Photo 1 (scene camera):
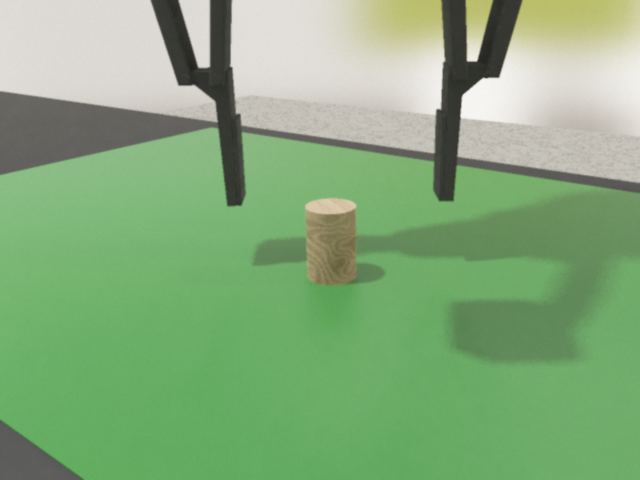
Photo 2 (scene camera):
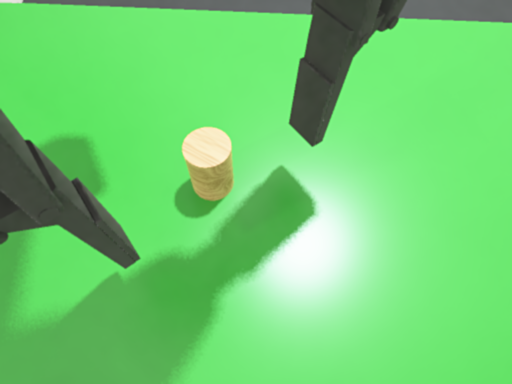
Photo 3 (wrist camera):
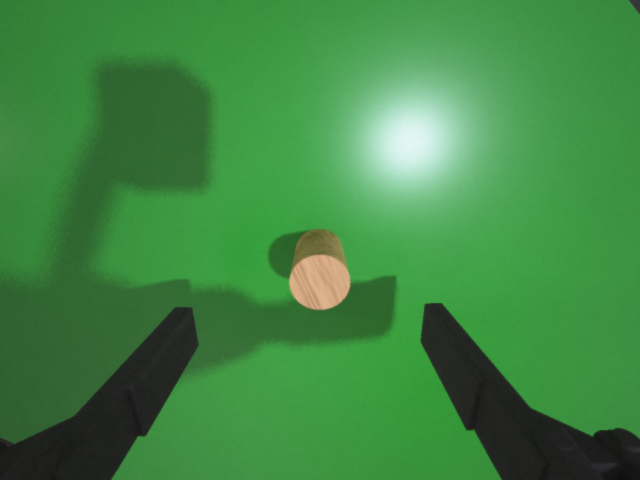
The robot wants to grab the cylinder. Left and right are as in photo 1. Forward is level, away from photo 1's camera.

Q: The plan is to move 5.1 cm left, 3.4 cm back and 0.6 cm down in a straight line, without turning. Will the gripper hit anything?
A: Yes.
